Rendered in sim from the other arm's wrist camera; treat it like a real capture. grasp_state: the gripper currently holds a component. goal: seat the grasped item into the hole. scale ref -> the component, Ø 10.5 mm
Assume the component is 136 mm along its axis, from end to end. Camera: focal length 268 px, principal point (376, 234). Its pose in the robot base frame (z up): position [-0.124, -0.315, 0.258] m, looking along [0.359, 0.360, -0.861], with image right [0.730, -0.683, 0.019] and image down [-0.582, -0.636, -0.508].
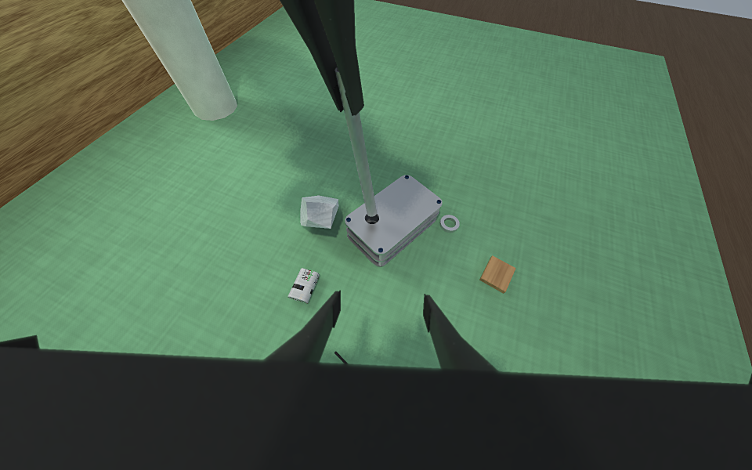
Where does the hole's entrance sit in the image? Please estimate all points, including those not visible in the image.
(372, 218)

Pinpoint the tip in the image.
(372, 212)

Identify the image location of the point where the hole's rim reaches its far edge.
(372, 212)

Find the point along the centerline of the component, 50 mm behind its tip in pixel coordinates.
(364, 175)

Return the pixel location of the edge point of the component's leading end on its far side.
(372, 209)

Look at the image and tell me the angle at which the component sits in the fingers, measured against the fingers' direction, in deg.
8°

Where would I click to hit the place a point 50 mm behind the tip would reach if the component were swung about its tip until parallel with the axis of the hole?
(372, 179)

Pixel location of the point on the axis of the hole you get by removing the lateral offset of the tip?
(372, 210)

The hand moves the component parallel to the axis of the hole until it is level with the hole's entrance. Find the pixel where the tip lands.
(371, 220)

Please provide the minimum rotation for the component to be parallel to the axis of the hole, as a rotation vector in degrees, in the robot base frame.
[10, 2, 0]

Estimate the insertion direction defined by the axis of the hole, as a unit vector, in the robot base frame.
[0.00, 0.00, -1.00]

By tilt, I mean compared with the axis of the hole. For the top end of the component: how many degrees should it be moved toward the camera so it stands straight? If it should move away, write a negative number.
+6°

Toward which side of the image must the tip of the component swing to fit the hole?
Left

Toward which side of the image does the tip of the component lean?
Right

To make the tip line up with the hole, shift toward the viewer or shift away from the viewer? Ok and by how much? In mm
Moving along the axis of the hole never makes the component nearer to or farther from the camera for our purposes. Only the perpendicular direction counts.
away, 3 mm
